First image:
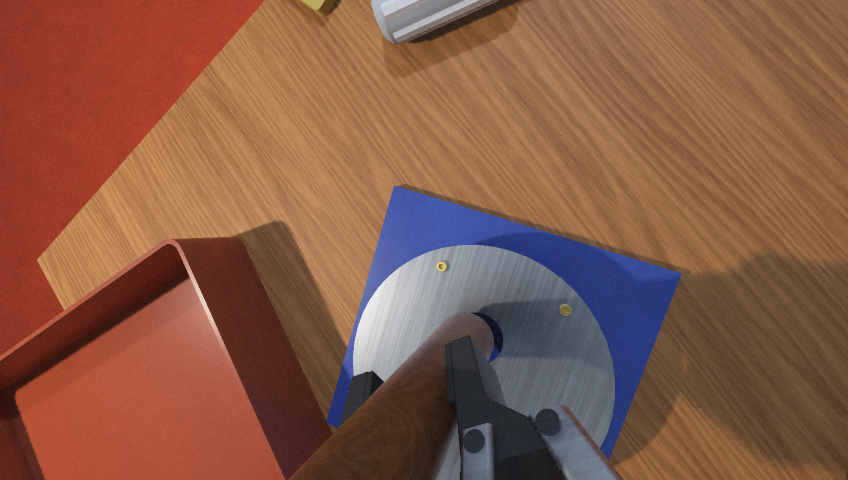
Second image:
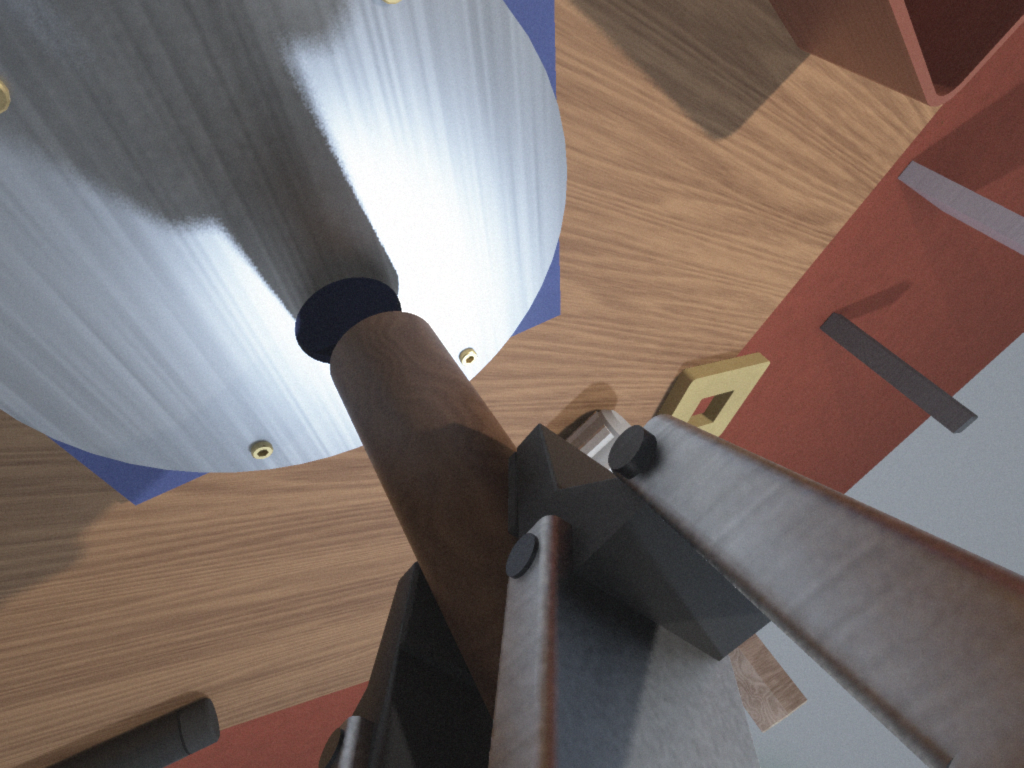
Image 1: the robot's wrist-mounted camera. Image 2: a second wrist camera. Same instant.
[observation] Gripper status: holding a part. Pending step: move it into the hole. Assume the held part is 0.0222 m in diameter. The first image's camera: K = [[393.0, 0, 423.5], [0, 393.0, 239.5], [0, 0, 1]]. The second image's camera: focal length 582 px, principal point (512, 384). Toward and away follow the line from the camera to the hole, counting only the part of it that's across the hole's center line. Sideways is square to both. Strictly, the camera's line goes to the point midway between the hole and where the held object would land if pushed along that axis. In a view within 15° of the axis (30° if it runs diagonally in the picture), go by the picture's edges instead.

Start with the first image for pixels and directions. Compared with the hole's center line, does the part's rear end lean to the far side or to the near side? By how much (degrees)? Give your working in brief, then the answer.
Tip at (465, 339)
50 mm back along its center line: (426, 397)
If it were straight, that would be at (432, 390)
The difference has a component of 8.6 px to the far side
At about 3.37 px/mm, that's 8.6 / 3.37 = 2.6 mm
Its rear end leans asin(2.6 / 50) = 3° that way, so its tip points to the near side
Answer: Far side, 3°
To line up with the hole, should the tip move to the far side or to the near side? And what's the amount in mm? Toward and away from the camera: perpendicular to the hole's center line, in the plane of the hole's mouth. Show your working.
The first image: tip at (465, 339), hole at (476, 338)
The second image: tip at (385, 357), hole at (350, 323)
Let g be the gap along the axis, d the offset away from the first image's camera, and s the offset to the right in the first image
s ≈ -3.4 mm
In the first image it looks 2.4 mm out along the axis: 0.32 g + 0.95 d + 0.03 s = 2.4
In the second image it looks 9.0 mm out along the axis: 0.66 g - 0.72 d - 0.21 s = 9.0
Solving: g = 11.3 mm, d = -1.2 mm
Answer: Far side, 1.2 mm
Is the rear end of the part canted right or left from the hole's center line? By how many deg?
0°
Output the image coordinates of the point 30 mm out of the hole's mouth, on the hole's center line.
(462, 362)
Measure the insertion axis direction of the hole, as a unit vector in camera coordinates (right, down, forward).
[0.29, -0.04, 0.96]
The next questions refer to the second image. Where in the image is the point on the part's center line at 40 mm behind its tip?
(474, 509)
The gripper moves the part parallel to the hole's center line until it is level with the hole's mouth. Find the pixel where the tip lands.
(366, 323)
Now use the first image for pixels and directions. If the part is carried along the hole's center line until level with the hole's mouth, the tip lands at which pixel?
(470, 332)
